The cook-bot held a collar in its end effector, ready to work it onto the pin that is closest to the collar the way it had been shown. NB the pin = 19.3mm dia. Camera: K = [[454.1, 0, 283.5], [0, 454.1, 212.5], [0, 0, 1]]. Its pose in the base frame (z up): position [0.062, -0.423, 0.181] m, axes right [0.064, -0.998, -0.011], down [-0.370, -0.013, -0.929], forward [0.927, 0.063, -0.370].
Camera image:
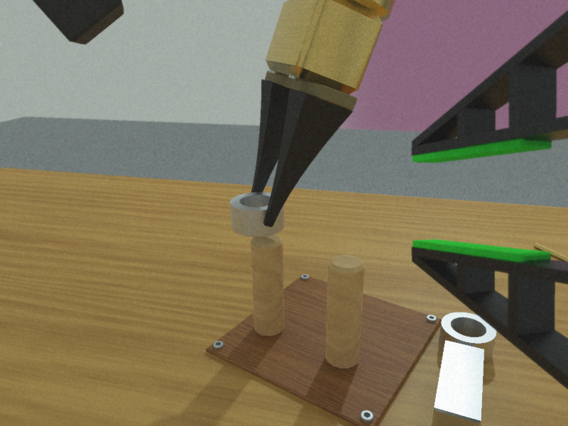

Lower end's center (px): (258, 226)
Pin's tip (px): (266, 238)
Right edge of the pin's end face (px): (279, 237)
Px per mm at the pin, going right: 1.7
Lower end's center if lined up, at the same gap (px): (266, 225)
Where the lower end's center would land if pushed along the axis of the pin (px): (258, 239)
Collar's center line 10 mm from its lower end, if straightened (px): (257, 210)

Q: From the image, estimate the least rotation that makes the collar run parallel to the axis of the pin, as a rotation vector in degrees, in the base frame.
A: [0, 0, 0]

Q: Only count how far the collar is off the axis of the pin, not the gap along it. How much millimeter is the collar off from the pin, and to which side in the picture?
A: 4.8 mm to the left

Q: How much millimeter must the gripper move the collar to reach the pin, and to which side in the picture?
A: 4.8 mm to the right

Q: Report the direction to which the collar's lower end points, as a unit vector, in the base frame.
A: [0.00, 0.00, -1.00]

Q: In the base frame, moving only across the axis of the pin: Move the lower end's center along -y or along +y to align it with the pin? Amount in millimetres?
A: 4.7 mm -y
